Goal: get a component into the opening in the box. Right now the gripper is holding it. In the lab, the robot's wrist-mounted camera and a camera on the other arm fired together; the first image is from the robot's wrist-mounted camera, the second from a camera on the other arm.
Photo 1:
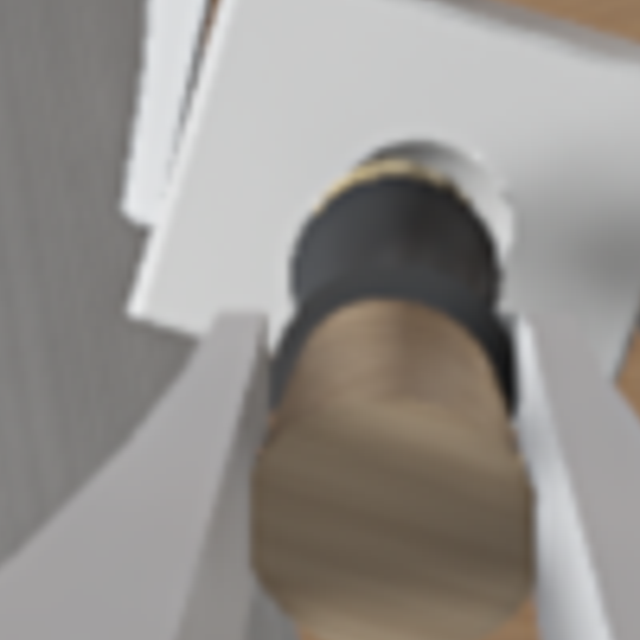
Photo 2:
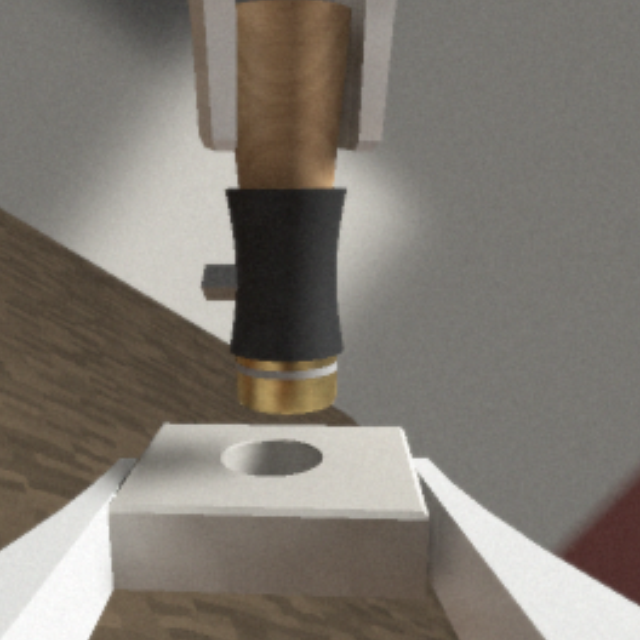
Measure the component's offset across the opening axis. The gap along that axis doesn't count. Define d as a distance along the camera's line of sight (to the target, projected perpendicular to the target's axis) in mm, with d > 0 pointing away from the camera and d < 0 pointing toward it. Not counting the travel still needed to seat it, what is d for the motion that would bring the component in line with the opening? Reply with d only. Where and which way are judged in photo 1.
1.6

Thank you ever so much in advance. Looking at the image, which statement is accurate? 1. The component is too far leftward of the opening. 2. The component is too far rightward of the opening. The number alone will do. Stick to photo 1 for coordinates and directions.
1
